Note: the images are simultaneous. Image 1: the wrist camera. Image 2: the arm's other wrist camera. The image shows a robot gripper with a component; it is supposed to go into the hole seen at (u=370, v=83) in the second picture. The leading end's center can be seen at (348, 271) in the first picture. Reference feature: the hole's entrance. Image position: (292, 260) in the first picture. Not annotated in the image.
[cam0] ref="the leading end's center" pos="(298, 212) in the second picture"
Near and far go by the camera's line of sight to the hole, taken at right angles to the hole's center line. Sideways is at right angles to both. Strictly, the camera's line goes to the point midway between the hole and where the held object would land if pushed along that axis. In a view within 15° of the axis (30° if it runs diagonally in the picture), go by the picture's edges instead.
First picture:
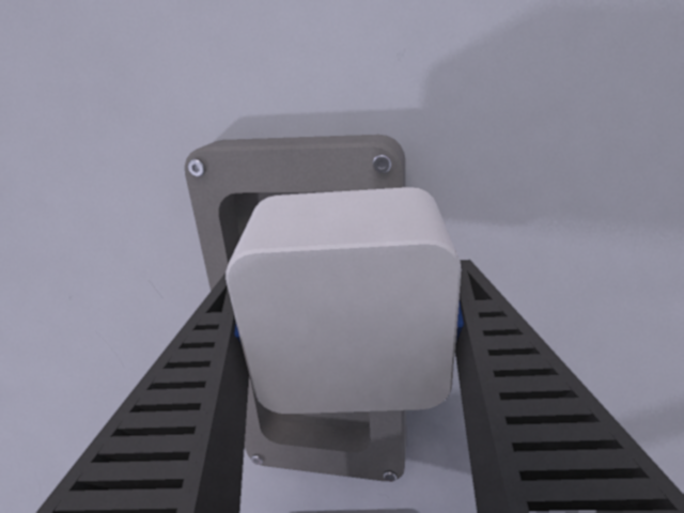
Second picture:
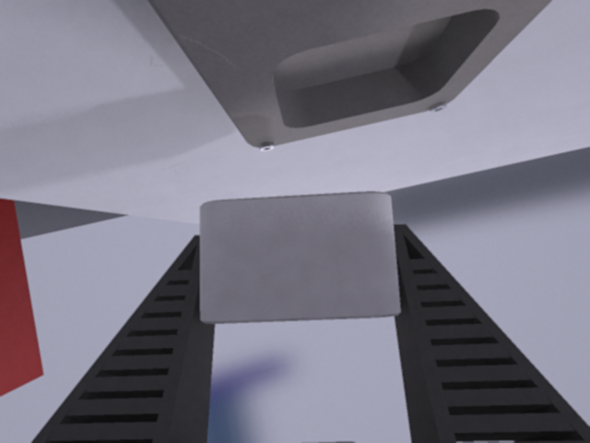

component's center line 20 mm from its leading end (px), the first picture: (347, 324)
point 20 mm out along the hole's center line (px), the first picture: (270, 292)
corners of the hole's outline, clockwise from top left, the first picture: (214, 192), (358, 191), (364, 323), (238, 316)
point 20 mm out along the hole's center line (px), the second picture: (390, 166)
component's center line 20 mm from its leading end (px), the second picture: (301, 291)
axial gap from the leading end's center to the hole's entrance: 25.0 mm
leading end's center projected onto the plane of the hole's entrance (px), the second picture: (277, 119)
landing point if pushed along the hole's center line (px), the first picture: (363, 232)
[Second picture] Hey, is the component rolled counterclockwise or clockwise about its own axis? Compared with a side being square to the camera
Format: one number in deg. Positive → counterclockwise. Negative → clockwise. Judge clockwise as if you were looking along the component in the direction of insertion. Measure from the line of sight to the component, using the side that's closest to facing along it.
3
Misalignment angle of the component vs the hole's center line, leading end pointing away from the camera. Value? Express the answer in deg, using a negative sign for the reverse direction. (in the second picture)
7
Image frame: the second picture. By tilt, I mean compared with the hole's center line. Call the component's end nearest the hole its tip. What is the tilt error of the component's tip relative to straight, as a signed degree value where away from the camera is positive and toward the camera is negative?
+7°
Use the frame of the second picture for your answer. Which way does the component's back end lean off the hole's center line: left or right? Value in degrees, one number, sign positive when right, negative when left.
-9
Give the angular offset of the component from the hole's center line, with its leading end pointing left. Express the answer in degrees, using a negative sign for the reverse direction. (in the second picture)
-9
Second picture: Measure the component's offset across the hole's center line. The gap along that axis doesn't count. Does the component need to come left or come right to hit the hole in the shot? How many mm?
Right, 24.0 mm
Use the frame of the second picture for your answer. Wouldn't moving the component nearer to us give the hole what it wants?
Yes
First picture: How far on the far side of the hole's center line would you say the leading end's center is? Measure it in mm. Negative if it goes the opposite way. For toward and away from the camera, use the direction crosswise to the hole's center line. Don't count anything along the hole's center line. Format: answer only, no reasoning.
-20.2
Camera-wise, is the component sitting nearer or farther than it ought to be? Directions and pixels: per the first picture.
nearer
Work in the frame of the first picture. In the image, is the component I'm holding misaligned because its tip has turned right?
No
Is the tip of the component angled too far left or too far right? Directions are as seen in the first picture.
Too far left
